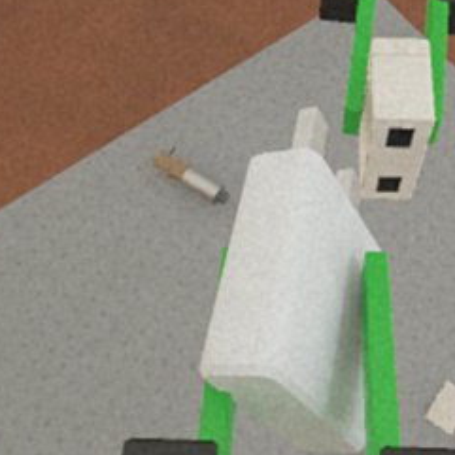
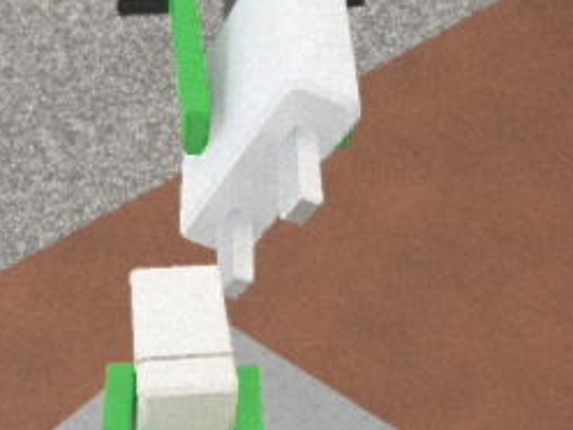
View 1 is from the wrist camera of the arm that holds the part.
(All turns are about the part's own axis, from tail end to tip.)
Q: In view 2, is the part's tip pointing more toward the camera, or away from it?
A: Toward

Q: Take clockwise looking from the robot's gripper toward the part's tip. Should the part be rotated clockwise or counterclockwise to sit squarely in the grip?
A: Clockwise

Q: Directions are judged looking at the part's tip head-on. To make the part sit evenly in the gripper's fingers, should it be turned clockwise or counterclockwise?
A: Counterclockwise

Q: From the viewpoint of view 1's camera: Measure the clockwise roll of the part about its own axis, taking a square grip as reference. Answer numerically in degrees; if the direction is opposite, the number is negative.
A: -24
